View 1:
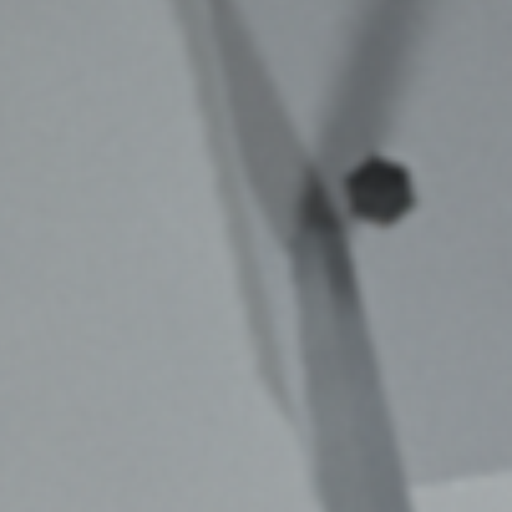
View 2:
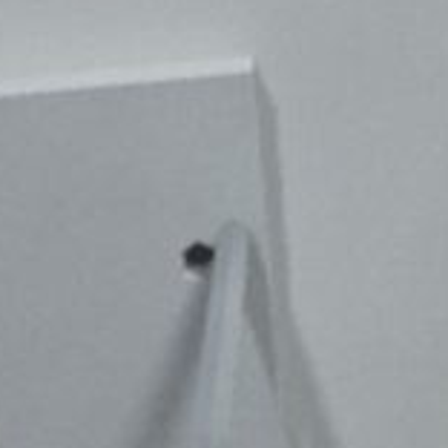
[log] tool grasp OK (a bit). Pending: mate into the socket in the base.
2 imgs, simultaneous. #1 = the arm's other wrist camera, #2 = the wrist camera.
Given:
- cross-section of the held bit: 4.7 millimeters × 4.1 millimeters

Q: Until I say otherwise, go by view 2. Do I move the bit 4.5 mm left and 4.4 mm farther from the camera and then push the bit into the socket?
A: Not yet. Tilt the bit's back end 2 degrees right and 9 degrees closer to the camera, pivoting on its tip. Turn it 8 degrees counterclockwise, as seen from its back end. Then make that move, and push it straight in.
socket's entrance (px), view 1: (379, 189)
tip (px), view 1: (318, 253)
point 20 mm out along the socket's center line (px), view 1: (390, 304)
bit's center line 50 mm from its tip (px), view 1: (362, 490)
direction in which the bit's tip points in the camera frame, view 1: [-0.08, -0.27, 0.96]
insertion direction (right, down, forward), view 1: [-0.04, -0.42, 0.91]
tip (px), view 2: (234, 234)
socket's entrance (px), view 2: (200, 261)
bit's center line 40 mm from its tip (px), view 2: (216, 395)
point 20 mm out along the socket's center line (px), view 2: (196, 313)
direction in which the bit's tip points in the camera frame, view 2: [0.04, -0.65, 0.76]
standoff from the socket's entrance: 0.7 mm
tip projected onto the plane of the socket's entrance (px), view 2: (234, 232)
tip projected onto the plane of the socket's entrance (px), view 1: (318, 249)
